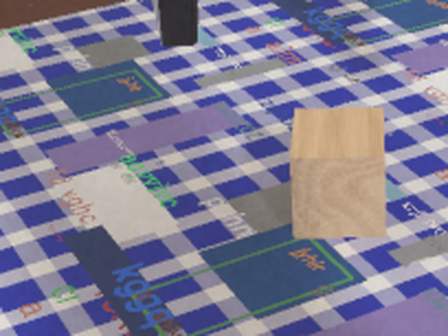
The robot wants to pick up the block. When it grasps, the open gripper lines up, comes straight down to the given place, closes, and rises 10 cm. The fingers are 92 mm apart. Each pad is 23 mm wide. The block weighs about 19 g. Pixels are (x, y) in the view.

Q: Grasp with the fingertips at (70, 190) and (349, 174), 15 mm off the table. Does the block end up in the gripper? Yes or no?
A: No
